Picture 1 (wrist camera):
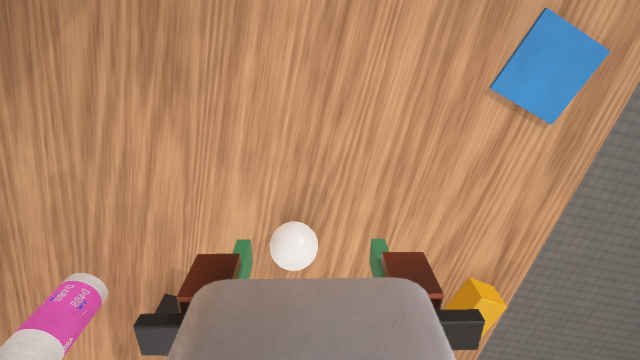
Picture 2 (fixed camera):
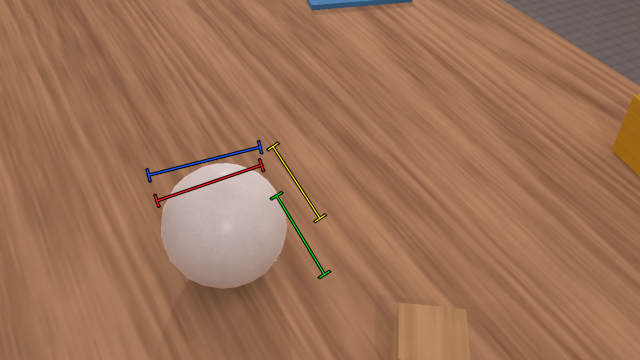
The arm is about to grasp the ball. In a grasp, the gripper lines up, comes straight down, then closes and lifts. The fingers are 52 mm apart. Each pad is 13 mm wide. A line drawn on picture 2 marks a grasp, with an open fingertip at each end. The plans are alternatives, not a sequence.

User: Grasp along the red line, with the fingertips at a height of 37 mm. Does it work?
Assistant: No.

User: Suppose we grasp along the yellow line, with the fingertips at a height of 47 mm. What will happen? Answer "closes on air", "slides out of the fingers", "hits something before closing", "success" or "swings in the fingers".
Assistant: closes on air
